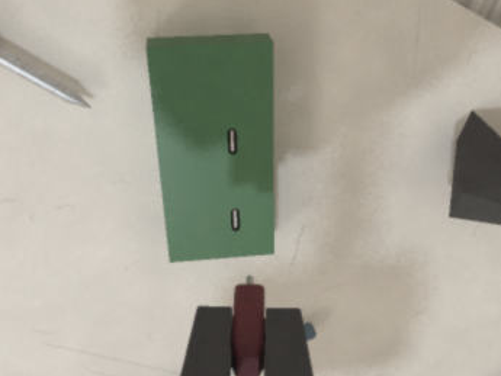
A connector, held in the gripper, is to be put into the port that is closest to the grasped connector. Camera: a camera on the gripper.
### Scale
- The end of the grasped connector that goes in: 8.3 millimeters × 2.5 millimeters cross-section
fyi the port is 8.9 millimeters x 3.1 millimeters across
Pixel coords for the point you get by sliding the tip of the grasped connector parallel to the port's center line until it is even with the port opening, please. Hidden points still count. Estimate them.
(235, 219)
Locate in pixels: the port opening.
(235, 220)
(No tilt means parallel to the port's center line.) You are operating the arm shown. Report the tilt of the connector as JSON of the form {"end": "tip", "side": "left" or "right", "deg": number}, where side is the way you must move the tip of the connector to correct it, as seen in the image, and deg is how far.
{"end": "tip", "side": "left", "deg": 7}
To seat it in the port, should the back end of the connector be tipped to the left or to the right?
right
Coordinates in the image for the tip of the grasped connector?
(249, 286)
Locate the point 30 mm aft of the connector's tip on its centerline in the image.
(247, 358)
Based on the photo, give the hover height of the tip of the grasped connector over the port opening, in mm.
40.6 mm
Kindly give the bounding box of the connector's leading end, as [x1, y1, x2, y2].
[245, 275, 254, 298]
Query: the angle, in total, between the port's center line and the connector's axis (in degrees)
8°
